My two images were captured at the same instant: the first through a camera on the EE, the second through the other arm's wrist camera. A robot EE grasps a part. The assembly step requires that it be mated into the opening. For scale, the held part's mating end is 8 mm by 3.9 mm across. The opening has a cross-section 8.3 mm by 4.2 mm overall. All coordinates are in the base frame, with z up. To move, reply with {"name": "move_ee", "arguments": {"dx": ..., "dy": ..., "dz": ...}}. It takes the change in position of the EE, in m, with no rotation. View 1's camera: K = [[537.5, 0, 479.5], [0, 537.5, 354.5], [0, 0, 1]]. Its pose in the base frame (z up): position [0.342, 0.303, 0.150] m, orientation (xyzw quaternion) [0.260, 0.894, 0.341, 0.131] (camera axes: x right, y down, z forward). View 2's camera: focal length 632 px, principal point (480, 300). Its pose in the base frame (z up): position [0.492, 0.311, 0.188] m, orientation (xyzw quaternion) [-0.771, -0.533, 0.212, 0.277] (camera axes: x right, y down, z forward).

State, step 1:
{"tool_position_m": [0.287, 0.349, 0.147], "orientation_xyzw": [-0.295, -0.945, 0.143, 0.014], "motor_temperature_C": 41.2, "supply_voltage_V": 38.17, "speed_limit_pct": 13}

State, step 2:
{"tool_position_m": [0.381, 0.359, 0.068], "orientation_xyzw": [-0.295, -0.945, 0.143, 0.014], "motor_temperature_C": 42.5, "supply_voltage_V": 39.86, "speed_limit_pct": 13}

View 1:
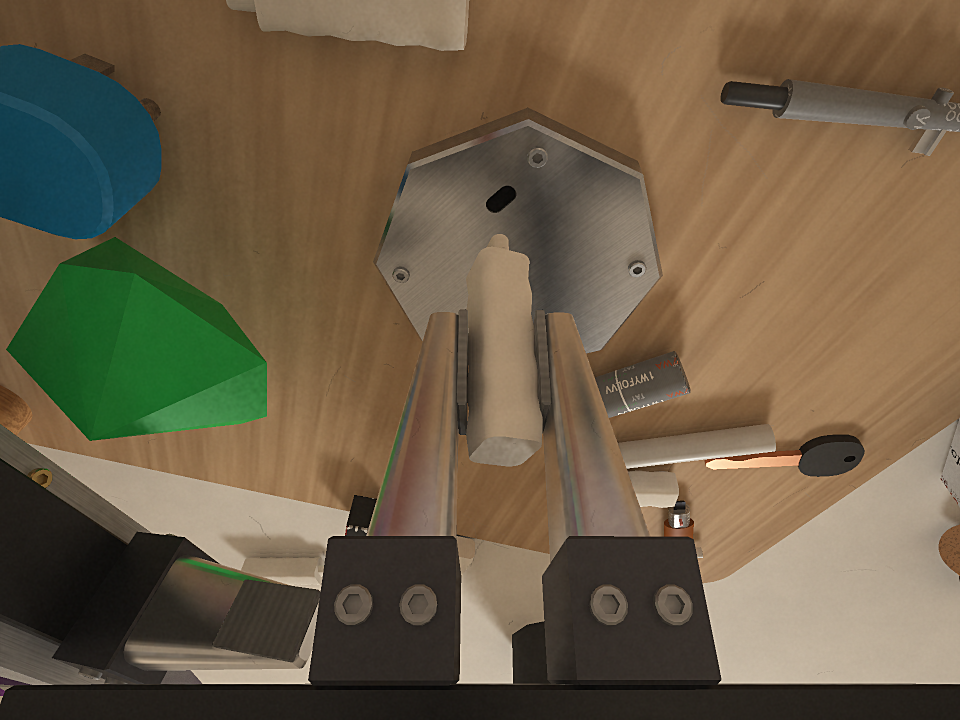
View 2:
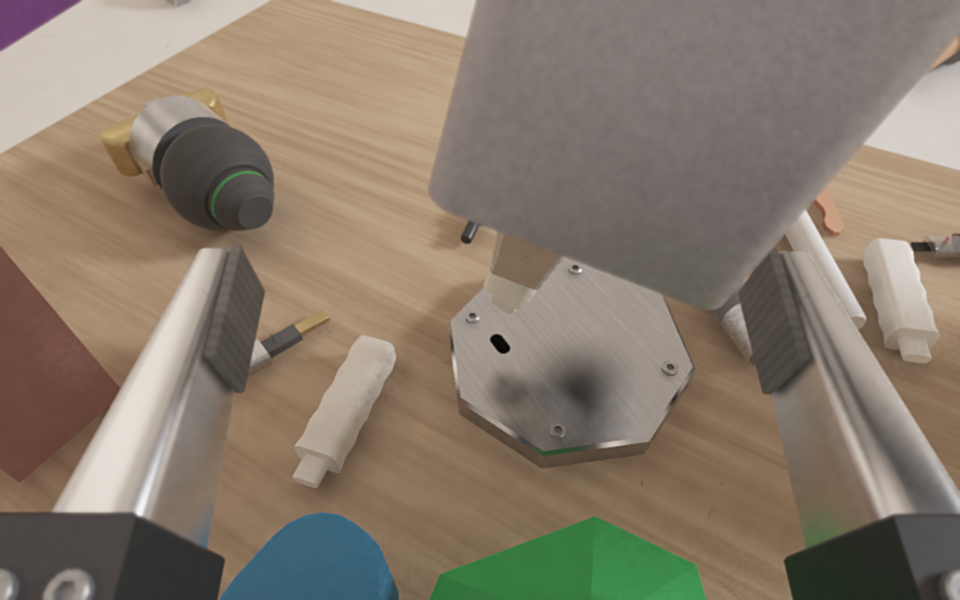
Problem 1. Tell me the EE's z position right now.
0.068
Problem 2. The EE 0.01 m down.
{"name": "move_ee", "arguments": {"dx": 0.000, "dy": 0.000, "dz": -0.010}}
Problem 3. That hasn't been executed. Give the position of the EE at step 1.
[0.287, 0.349, 0.147]
